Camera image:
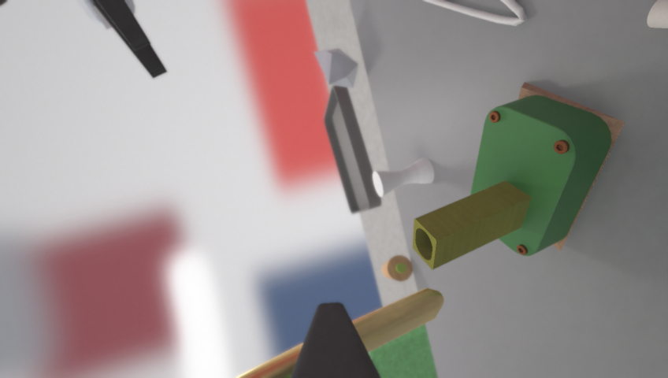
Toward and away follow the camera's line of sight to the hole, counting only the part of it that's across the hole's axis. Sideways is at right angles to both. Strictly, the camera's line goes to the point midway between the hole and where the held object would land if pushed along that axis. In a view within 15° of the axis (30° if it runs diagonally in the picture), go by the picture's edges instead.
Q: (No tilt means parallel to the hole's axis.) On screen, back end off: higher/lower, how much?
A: Higher, 2°
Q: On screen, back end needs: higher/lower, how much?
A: Lower, 2°
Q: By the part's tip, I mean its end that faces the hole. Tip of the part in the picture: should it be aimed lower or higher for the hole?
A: higher
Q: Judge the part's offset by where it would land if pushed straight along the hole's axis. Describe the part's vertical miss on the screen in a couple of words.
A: Too far down
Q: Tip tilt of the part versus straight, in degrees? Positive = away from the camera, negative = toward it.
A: +12°
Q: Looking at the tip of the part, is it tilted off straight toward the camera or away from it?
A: Away
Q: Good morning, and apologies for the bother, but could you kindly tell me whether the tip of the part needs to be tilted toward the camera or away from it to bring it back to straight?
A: Toward
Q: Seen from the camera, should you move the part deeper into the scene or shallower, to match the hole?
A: Deeper
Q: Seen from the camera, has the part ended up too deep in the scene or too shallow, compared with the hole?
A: Too shallow
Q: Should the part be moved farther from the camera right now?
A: Yes
